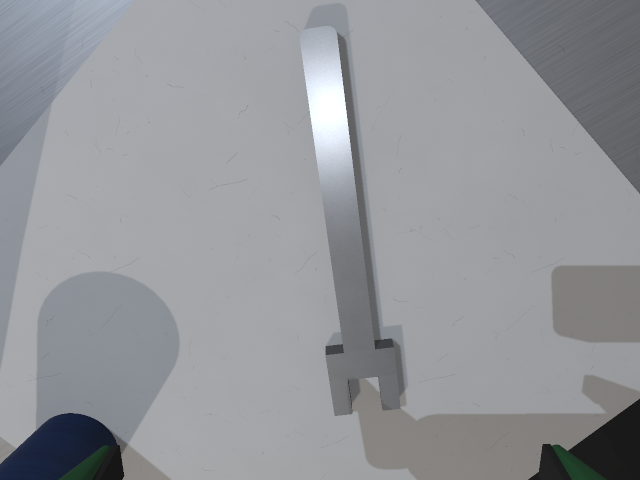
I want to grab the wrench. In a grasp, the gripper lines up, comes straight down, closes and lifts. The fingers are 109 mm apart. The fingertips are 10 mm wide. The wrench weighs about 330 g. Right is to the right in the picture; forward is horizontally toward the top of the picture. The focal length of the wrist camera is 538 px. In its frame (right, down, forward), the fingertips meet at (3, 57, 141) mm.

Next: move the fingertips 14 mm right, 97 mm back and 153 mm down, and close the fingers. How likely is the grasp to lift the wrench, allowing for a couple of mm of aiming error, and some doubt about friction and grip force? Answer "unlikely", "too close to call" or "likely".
unlikely

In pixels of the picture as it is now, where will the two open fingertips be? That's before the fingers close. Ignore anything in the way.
(258, 415) and (443, 414)

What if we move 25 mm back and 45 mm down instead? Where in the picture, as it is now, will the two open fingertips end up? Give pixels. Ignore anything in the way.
(176, 431) and (483, 430)

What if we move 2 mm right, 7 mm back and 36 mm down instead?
(170, 402) and (502, 400)
